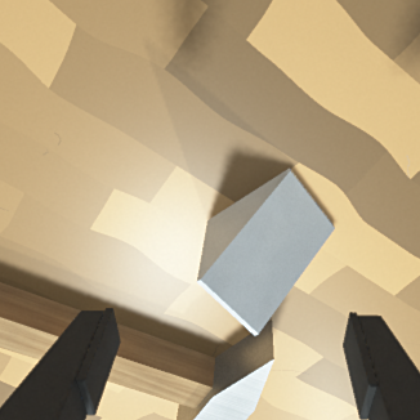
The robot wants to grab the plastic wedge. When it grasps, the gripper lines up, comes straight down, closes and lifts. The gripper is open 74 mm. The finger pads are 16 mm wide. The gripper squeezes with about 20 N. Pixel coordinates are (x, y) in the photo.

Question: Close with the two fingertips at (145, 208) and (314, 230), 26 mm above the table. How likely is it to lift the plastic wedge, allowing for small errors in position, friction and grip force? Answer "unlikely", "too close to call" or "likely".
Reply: unlikely
